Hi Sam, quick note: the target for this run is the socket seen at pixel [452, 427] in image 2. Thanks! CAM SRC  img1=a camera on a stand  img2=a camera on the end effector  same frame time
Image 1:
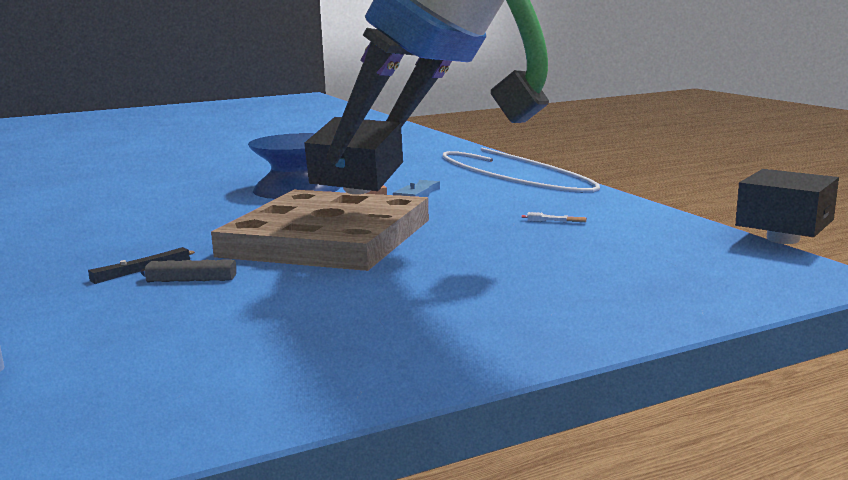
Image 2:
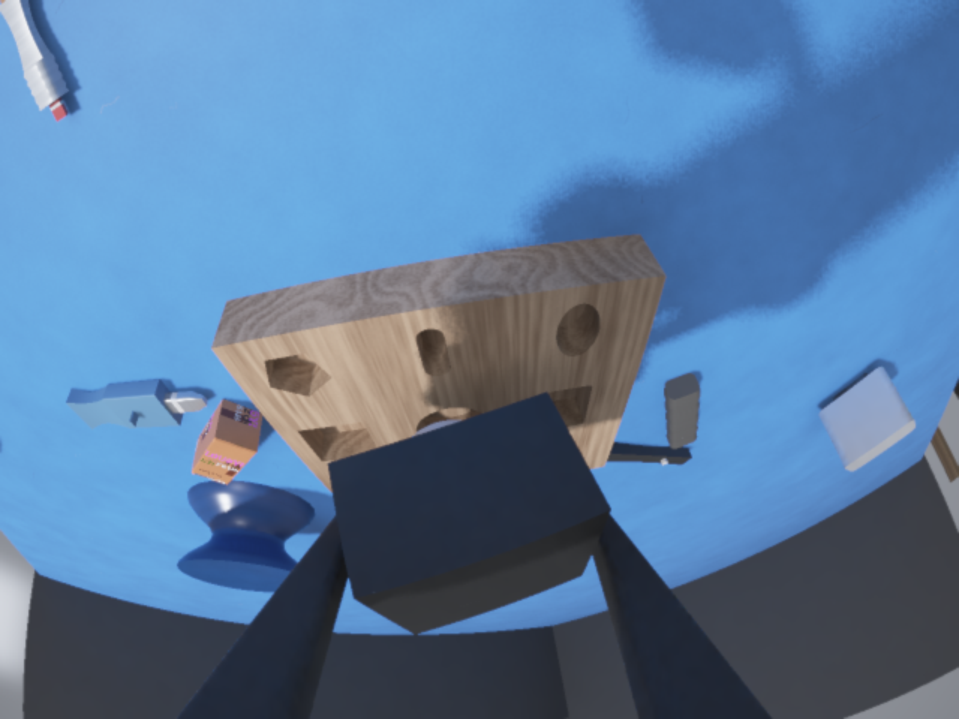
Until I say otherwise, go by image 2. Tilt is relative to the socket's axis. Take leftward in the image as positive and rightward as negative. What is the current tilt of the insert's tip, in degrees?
11°

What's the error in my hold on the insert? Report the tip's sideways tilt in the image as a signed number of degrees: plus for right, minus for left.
-11°

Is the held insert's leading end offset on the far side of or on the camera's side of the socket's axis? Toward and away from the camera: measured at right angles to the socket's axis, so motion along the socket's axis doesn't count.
Camera's side

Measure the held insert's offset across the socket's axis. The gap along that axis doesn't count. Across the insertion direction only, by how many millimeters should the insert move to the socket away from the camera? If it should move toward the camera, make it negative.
+25.7 mm

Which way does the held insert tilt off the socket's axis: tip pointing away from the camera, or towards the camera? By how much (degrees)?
Away, 4°

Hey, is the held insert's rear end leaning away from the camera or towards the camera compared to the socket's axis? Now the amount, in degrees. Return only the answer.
Towards, 4°
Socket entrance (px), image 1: [327, 212]
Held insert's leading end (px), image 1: [358, 188]
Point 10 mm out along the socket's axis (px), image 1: [326, 199]
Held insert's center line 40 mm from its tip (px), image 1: [354, 138]
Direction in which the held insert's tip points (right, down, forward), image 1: [0.03, 0.87, 0.49]
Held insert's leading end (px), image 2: [441, 443]
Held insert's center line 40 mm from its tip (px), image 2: [487, 572]
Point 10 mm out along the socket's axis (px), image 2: [455, 452]
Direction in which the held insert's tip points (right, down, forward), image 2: [-0.32, -0.69, 0.65]
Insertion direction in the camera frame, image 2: [-0.13, -0.77, 0.62]
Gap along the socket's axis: 20.0 mm
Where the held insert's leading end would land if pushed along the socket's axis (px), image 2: [435, 387]
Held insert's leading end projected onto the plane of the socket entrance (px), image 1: [359, 214]

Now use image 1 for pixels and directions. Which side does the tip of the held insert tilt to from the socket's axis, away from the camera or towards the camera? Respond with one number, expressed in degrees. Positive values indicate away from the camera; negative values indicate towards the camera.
12
